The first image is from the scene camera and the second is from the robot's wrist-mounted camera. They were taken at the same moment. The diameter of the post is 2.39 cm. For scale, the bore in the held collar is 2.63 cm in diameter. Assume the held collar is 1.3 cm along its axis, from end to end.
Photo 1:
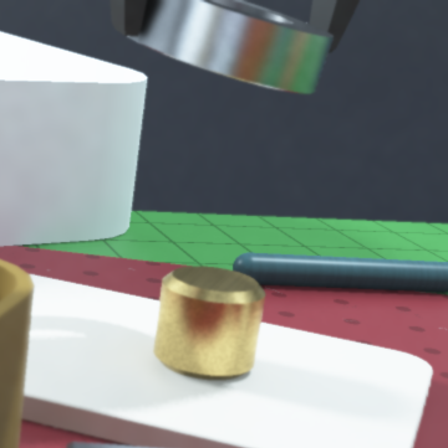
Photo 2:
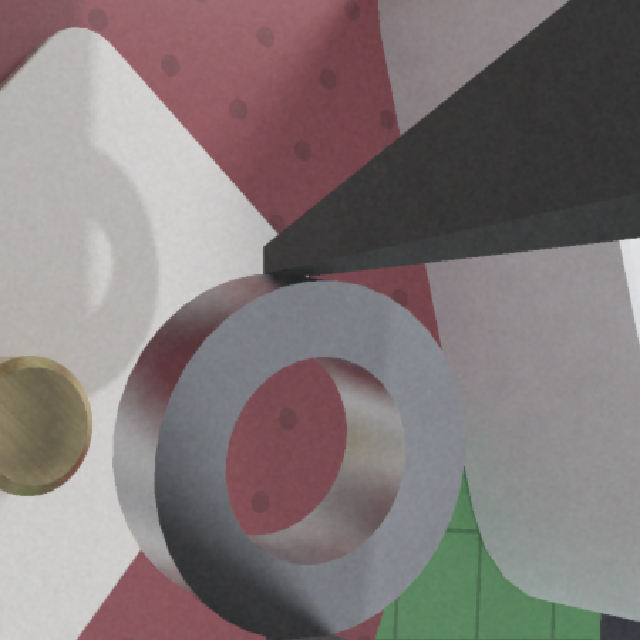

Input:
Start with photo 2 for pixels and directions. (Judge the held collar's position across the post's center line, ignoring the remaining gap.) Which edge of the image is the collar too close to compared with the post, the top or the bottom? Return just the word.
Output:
top

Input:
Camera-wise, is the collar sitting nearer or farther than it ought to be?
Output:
farther

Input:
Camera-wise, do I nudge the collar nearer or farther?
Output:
nearer

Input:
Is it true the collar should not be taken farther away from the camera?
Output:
Yes

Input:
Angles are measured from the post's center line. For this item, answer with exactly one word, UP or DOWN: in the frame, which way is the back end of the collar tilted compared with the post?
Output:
DOWN

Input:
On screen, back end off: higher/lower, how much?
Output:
Lower, 9°

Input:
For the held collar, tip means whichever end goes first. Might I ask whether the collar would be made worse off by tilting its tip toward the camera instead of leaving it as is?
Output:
No
